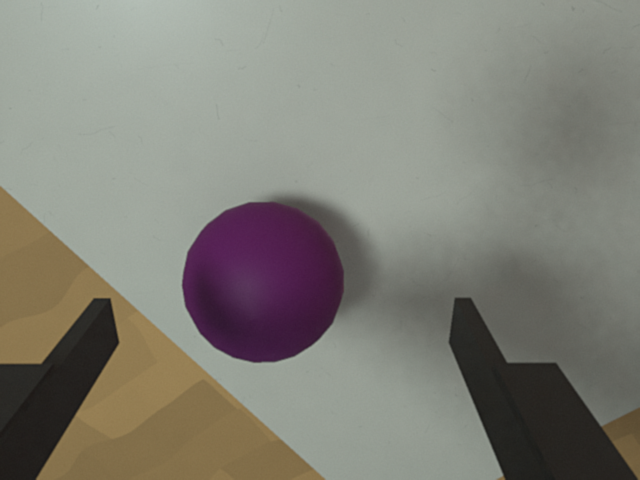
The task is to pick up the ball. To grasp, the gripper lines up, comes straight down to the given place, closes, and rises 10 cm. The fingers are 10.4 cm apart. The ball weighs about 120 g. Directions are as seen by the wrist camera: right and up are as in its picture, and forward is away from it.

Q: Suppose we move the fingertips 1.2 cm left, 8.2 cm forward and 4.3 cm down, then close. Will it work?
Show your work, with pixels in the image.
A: Open fingertips: (162, 380) and (378, 379)
Their height above the table: 4.5 cm
Way in: clear.
Between the pads: nothing. They close 0.6 cm to the side of it.
Answer: No.
